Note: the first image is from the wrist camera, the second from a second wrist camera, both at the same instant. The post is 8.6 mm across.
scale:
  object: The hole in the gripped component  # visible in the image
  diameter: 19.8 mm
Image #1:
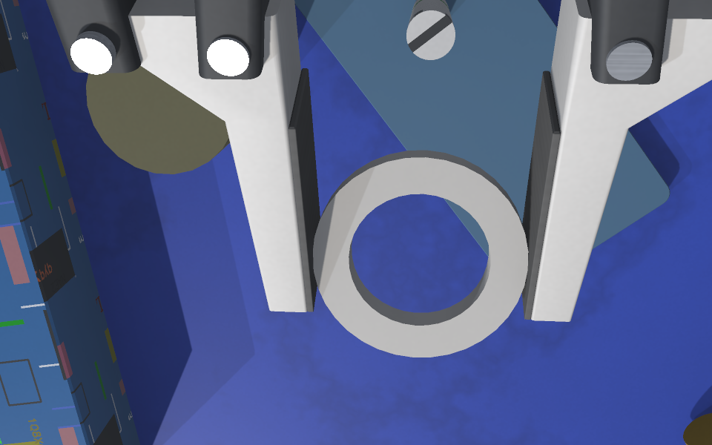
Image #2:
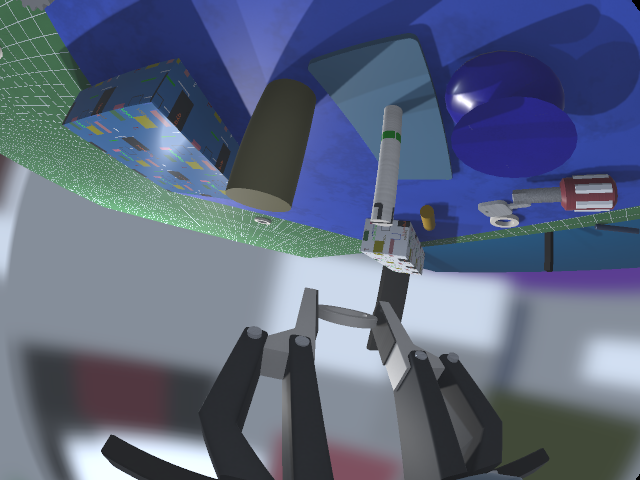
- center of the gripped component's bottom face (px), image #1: (419, 250)
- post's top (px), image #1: (430, 35)
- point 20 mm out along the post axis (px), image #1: (430, 48)
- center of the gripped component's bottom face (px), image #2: (346, 311)
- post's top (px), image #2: (381, 223)
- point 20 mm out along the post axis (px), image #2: (373, 274)
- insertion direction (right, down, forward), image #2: [0.20, -0.97, 0.15]
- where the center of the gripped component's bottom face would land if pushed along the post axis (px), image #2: (361, 234)
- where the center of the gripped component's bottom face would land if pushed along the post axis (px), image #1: (422, 181)
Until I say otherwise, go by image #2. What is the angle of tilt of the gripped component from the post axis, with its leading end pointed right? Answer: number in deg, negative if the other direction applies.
+0.7
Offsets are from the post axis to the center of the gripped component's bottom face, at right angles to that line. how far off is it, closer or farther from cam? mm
farther, 25.7 mm
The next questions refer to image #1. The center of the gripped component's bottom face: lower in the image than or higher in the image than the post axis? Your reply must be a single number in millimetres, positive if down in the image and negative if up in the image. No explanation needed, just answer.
+26.8
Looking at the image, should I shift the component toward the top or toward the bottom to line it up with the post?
Shift it toward the top of the image.
